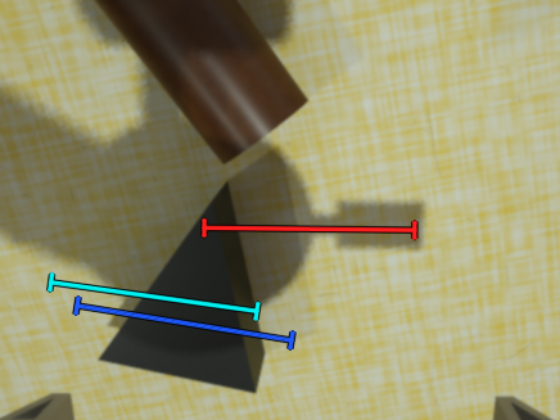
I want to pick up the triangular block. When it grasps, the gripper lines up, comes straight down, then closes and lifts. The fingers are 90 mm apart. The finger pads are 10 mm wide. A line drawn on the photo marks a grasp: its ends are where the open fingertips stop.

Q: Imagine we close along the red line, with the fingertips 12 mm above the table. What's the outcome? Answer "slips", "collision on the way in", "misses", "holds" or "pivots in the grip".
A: collision on the way in
